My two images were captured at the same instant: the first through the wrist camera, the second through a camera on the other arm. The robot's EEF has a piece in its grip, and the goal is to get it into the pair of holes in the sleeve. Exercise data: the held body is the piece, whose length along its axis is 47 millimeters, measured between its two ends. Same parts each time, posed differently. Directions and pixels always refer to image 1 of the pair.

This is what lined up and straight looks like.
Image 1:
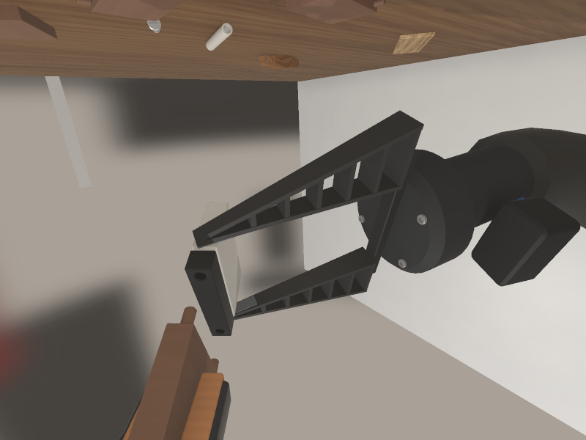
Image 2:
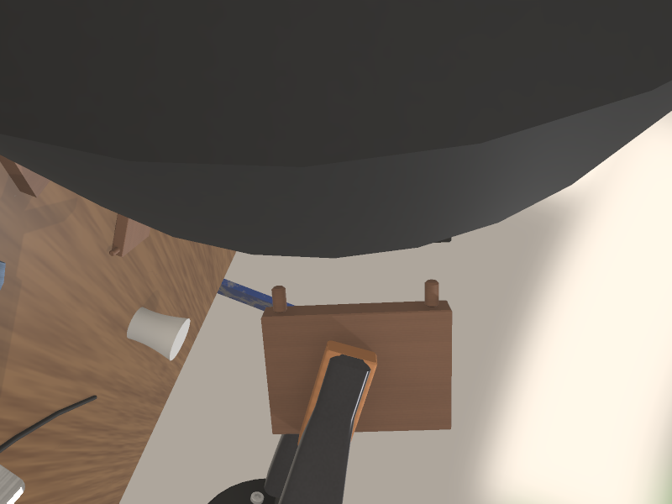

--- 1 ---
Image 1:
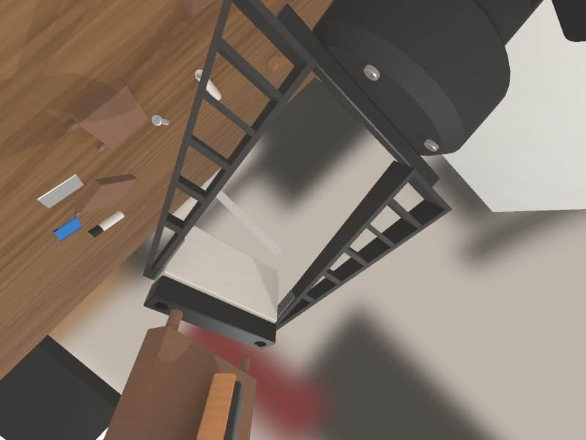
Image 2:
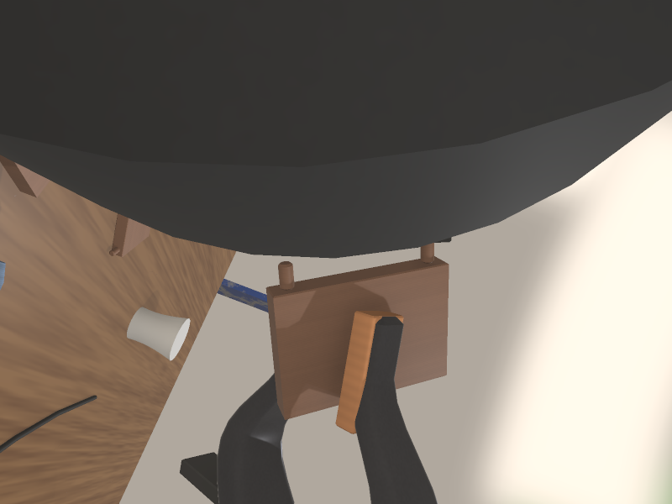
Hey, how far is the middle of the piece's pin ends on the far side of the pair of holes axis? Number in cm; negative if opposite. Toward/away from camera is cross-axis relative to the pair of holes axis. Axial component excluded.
0.2
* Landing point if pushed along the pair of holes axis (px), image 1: (217, 329)

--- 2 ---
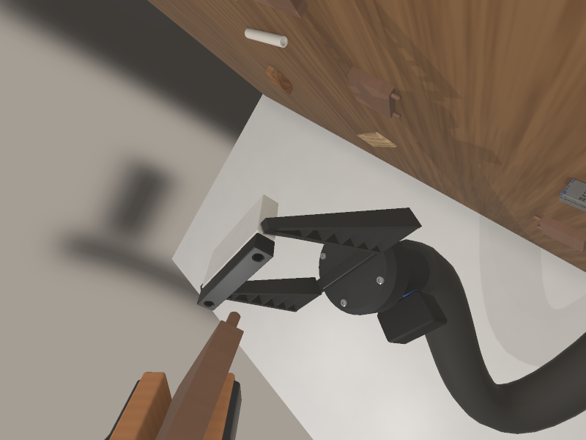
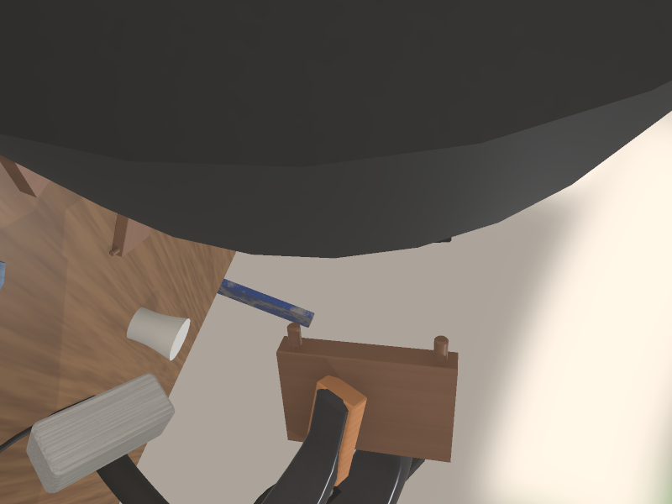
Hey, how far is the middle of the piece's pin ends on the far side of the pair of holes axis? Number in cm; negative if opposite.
0.2
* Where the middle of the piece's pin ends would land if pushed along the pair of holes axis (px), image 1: (228, 285)

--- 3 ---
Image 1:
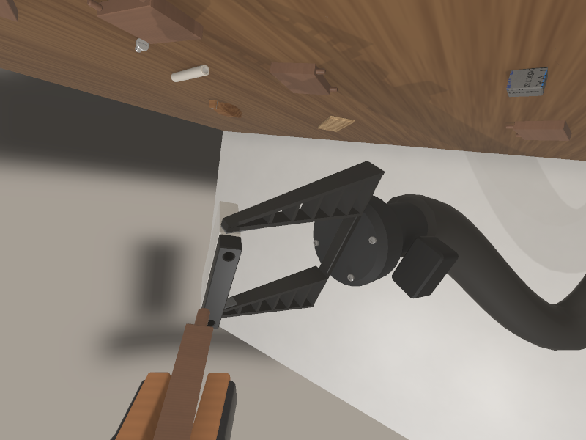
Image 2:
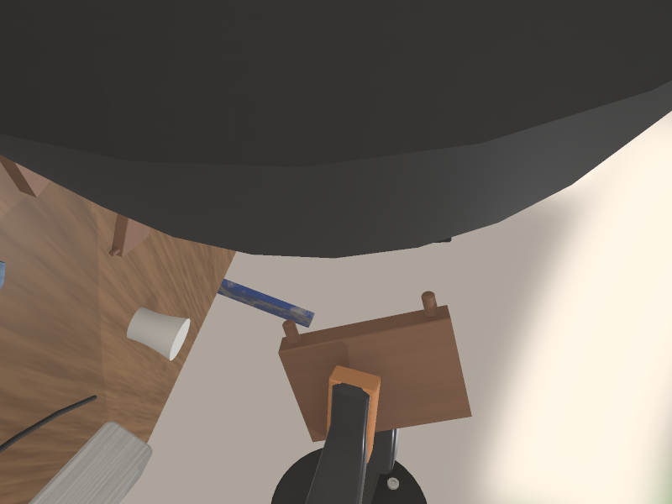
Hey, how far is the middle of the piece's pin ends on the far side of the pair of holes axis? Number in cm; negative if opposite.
-0.1
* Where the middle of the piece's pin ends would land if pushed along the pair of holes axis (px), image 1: (202, 291)

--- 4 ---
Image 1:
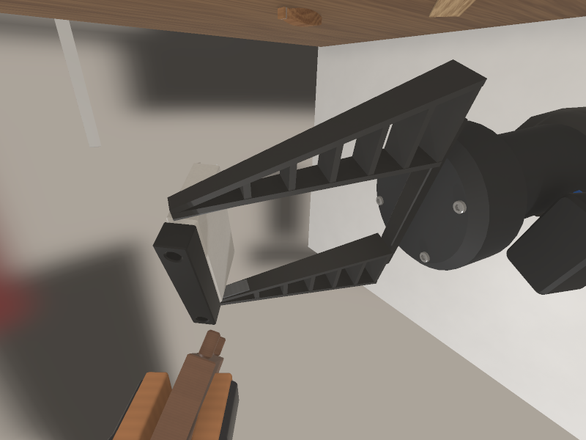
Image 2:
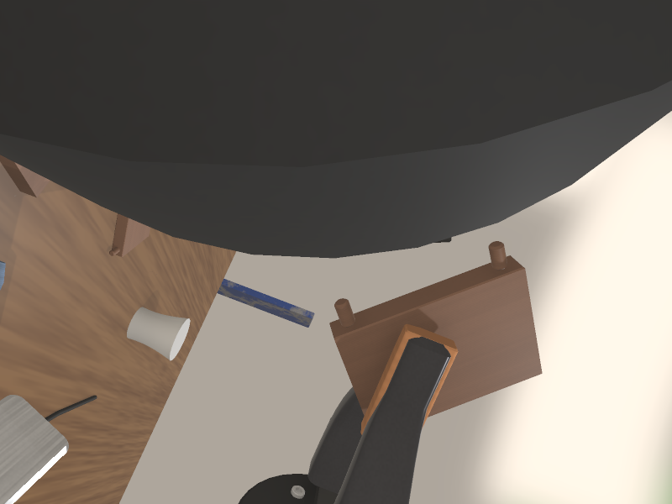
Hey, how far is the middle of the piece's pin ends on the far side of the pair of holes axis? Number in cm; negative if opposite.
1.4
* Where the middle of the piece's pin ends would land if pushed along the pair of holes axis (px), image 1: (223, 317)
